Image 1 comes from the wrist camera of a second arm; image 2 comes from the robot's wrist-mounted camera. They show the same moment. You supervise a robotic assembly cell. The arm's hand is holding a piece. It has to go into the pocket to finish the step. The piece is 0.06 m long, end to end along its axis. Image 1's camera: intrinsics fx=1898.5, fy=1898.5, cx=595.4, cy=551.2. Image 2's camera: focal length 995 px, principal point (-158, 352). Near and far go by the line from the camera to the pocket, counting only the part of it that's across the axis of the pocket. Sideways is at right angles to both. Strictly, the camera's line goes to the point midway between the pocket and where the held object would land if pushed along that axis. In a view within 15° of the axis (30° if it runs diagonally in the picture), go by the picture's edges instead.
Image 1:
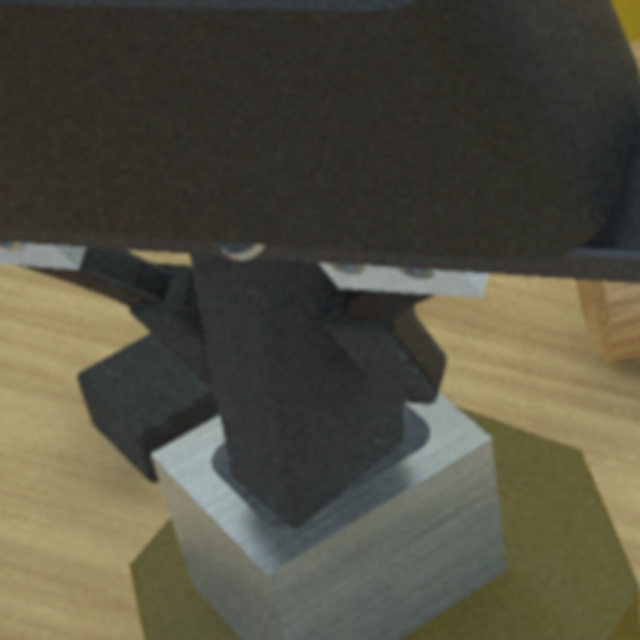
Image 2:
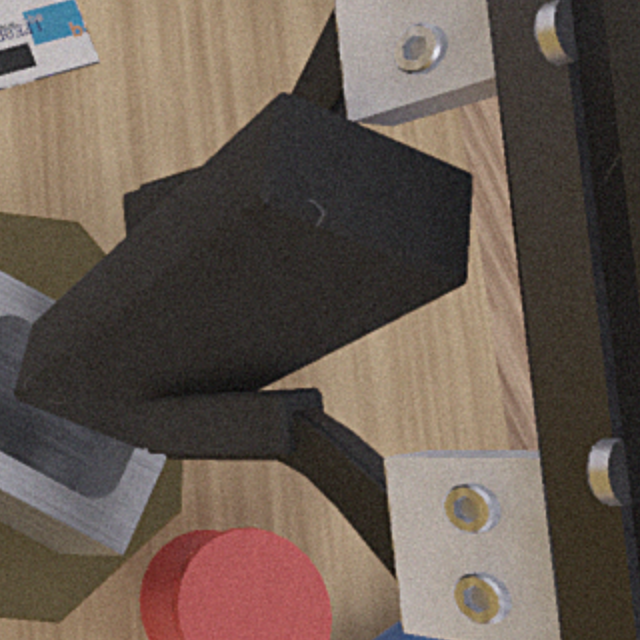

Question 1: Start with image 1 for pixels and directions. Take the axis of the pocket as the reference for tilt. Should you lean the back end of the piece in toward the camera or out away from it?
away
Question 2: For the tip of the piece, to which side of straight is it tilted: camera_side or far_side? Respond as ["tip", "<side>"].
["tip", "far_side"]
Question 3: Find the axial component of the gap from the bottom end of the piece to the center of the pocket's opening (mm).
3.0
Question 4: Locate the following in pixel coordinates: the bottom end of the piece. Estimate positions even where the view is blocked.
(318, 457)
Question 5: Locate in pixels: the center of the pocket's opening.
(321, 446)
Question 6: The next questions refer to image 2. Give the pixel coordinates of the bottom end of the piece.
(87, 386)
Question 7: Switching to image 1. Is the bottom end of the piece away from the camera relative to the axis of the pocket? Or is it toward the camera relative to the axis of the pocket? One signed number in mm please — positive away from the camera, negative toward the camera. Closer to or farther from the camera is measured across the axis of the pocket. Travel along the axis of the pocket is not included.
-5.1
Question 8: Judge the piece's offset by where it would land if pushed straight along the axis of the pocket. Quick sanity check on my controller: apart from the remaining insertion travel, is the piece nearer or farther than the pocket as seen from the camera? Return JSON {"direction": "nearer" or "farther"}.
{"direction": "nearer"}
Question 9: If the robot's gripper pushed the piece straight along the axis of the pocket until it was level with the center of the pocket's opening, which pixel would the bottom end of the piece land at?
(322, 472)
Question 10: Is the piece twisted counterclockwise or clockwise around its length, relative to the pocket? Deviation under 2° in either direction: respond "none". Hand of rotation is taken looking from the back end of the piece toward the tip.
Counterclockwise
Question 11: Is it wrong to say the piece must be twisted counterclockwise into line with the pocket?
Yes
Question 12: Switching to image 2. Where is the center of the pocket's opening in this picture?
(51, 405)
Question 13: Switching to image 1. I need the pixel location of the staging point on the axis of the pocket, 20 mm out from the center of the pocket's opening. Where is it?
(298, 341)
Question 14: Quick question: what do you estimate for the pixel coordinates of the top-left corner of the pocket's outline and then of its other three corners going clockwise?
(199, 456), (361, 362), (443, 436), (277, 536)
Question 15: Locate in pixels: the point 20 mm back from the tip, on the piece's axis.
(309, 373)
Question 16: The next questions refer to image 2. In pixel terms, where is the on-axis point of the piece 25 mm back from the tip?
(177, 322)
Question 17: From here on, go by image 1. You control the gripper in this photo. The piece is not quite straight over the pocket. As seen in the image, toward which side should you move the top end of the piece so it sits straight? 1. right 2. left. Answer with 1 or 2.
2
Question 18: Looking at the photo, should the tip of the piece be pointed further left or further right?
It should be pointed further right.
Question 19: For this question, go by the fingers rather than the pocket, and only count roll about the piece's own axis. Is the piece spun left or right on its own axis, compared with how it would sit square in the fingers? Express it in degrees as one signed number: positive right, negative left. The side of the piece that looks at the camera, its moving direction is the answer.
-27
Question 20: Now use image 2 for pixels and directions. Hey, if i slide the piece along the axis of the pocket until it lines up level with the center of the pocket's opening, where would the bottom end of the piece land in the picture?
(80, 389)
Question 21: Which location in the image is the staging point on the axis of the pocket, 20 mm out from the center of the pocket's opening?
(99, 383)
